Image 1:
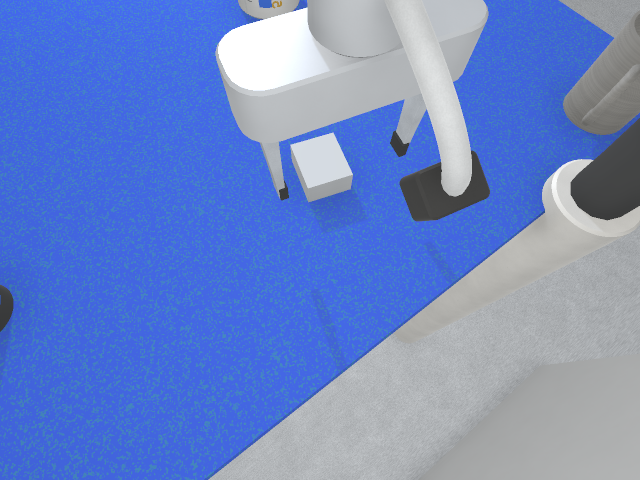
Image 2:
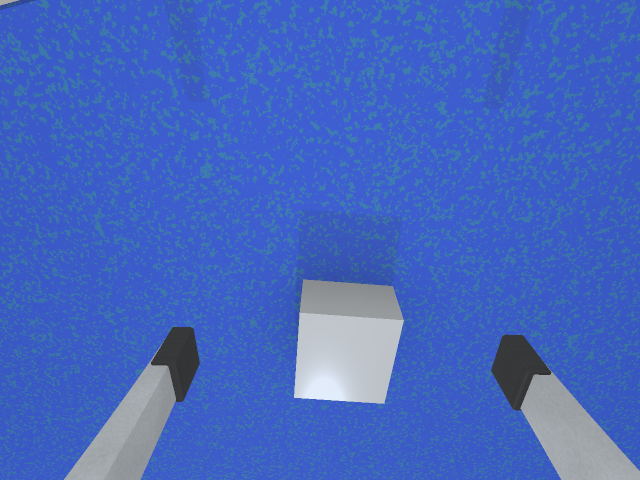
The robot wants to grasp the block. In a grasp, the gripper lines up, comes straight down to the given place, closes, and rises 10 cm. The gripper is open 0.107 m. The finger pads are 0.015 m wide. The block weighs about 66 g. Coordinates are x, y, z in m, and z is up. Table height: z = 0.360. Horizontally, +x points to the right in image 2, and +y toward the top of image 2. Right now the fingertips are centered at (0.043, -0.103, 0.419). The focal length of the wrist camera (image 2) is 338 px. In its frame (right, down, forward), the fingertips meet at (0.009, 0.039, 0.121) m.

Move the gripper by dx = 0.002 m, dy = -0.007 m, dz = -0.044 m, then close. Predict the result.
It's held firmly, and lifts cleanly.

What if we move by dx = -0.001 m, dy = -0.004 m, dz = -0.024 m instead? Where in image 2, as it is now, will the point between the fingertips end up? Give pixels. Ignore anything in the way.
(341, 317)
